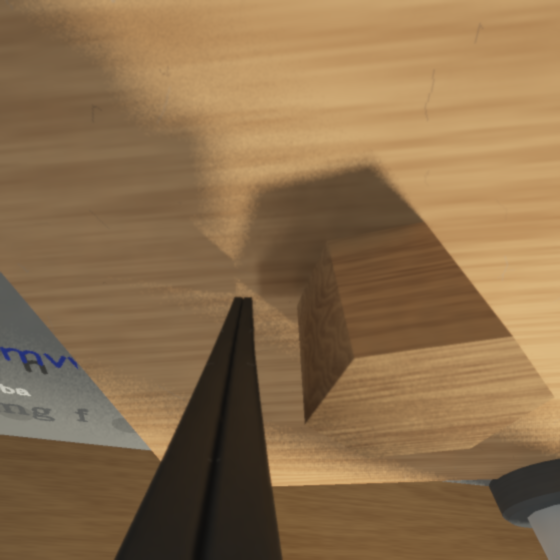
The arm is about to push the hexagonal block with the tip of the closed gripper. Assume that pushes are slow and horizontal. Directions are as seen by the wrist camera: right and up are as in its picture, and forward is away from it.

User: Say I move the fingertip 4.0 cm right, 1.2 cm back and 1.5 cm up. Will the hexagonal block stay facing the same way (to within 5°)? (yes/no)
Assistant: no

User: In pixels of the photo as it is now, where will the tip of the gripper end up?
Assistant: [385, 260]

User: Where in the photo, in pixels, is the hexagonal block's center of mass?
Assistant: [395, 340]

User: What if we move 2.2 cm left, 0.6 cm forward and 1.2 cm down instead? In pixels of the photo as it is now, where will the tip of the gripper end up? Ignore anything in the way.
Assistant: [182, 343]
